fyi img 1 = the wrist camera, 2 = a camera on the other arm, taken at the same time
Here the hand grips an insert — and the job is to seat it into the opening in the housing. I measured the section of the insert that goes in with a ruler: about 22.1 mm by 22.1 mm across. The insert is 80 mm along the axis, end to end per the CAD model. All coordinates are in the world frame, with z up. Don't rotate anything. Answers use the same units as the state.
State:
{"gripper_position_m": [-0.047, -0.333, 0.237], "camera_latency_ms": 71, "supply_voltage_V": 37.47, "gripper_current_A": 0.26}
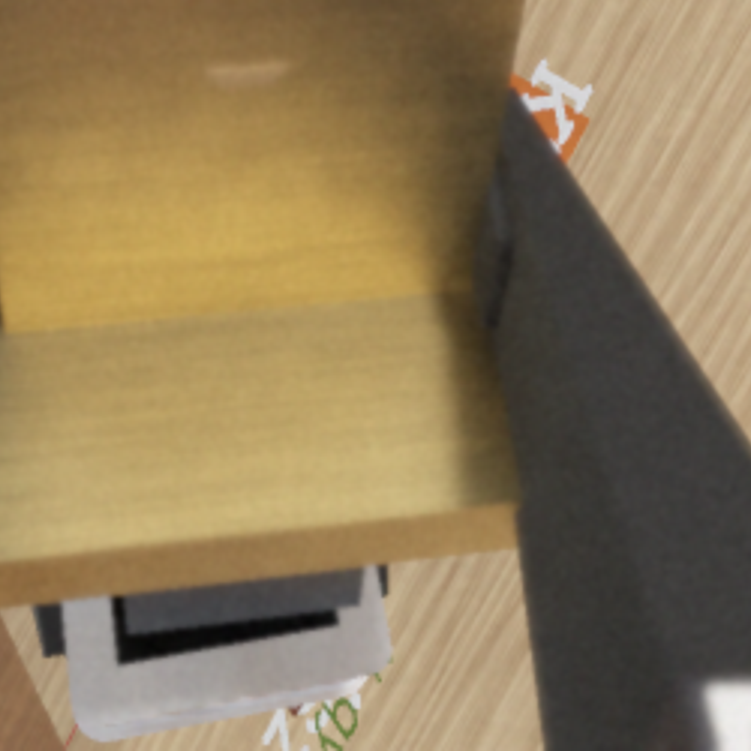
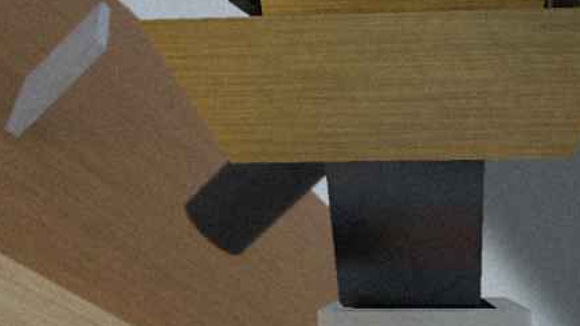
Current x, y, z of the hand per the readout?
[-0.047, -0.333, 0.237]
